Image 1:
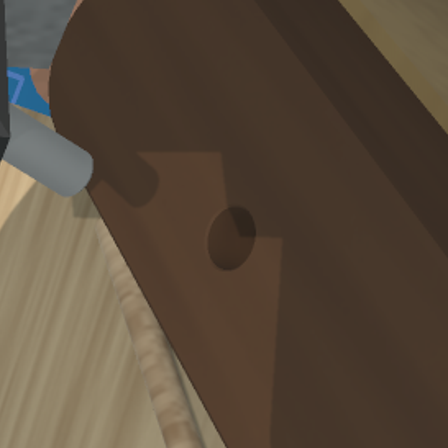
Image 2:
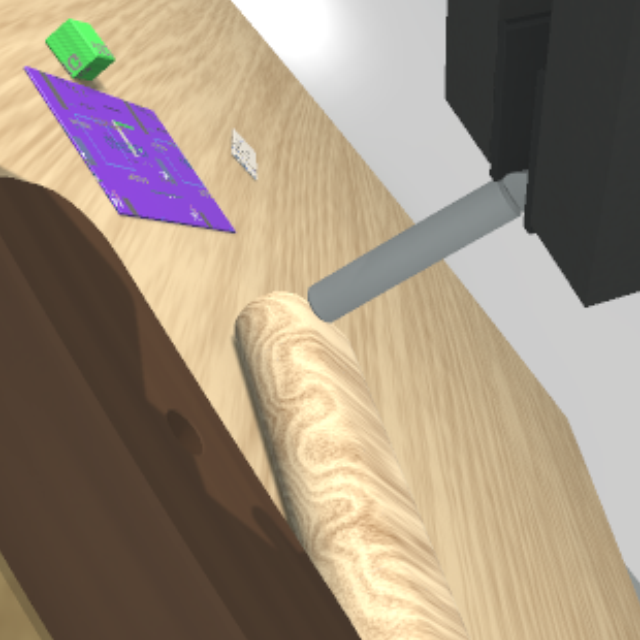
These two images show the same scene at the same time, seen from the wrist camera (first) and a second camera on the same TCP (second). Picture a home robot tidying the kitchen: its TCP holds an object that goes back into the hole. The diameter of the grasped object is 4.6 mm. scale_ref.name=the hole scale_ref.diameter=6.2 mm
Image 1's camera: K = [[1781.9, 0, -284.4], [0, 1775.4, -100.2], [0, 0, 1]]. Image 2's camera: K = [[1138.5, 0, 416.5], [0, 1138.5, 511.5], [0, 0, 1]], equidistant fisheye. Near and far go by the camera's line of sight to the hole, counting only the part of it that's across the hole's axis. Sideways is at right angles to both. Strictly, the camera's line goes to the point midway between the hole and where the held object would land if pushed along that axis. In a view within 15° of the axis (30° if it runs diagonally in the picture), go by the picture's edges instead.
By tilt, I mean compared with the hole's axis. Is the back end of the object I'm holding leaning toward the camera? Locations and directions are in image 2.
Yes.
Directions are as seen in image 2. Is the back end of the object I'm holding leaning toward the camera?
Yes.
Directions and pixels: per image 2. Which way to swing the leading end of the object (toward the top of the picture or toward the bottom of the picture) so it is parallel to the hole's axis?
down
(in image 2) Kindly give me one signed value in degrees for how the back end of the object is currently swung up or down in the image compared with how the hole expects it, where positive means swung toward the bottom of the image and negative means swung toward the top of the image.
+6°
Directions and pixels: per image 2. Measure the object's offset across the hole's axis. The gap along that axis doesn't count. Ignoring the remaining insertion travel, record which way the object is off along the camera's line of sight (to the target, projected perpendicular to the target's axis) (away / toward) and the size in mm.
Toward, 1.7 mm
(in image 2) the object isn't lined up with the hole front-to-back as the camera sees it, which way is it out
forward, toward the camera
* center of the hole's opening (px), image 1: [229, 237]
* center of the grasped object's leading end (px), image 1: [77, 176]
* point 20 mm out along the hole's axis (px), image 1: [70, 184]
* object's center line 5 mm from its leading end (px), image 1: [37, 151]
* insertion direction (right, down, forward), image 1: [0.85, 0.32, 0.42]
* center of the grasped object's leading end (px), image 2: [317, 306]
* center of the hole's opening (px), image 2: [186, 432]
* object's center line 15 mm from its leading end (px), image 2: [433, 239]
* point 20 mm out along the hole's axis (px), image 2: [321, 329]
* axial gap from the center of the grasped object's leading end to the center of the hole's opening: 2.17 cm
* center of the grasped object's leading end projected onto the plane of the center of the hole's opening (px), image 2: [169, 419]
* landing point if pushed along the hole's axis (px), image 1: [251, 235]
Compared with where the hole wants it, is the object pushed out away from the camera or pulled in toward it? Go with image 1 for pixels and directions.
Pulled in
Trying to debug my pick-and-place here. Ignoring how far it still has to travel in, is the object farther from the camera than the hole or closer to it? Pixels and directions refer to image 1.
Closer
